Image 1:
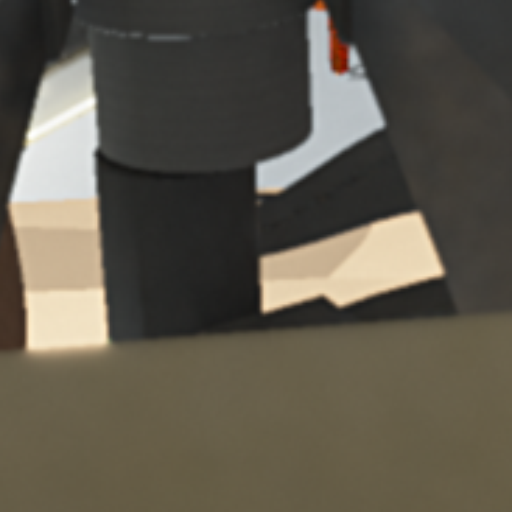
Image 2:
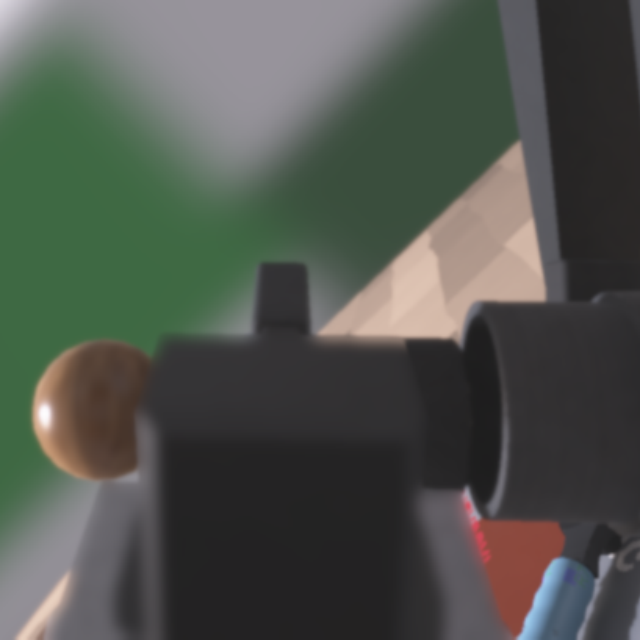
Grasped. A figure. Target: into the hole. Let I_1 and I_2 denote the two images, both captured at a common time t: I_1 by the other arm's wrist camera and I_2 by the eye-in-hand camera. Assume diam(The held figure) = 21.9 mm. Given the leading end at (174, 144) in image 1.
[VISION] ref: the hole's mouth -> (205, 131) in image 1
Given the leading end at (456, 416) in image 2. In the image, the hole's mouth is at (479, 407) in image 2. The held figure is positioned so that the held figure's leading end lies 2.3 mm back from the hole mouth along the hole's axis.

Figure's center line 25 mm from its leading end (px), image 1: (184, 314)
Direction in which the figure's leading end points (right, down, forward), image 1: [-0.04, -0.97, -0.22]
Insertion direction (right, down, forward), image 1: [-0.05, -0.97, -0.23]
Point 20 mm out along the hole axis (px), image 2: (331, 404)
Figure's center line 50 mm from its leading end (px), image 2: (102, 408)
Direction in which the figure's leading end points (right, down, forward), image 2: [1.00, 0.01, -0.05]
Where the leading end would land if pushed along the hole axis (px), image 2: (472, 417)
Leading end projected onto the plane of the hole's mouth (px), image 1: (173, 129)

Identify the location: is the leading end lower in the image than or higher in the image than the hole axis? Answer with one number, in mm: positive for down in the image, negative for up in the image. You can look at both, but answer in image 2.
+1.3

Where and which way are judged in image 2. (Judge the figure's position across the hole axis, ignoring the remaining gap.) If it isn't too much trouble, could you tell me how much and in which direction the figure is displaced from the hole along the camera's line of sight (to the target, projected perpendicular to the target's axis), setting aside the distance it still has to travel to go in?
4.4 mm away from the camera
